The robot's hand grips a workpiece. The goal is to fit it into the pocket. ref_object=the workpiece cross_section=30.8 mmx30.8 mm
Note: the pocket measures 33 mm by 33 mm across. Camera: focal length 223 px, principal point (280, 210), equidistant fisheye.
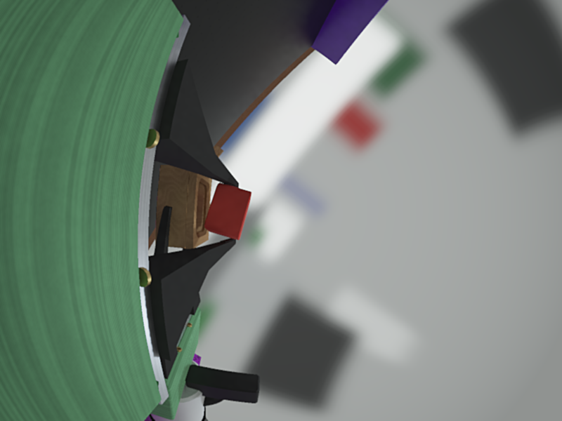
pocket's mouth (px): (203, 208)
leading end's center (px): (213, 208)
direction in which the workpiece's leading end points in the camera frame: [-0.95, -0.27, -0.12]
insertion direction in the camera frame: [-0.99, -0.06, -0.13]
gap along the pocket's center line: 6 mm
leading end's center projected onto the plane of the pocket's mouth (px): (204, 207)
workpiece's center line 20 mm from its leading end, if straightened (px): (242, 209)
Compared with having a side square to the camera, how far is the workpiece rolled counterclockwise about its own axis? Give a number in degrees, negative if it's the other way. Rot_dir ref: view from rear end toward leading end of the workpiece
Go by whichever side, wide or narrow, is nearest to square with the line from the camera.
-9
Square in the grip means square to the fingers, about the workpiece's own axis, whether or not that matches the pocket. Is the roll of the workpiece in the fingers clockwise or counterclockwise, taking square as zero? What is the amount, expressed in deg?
clockwise, 11 degrees
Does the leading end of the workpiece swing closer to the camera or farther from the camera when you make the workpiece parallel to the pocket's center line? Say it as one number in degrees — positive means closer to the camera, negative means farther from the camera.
0
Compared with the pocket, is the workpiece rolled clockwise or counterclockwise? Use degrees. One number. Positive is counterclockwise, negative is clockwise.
-11
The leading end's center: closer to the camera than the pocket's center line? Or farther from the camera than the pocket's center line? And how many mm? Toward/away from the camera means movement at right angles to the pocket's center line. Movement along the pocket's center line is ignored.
Unclear from this view: probably between 5 mm closer and 8 mm farther. I'd look again from closer, or from another side.
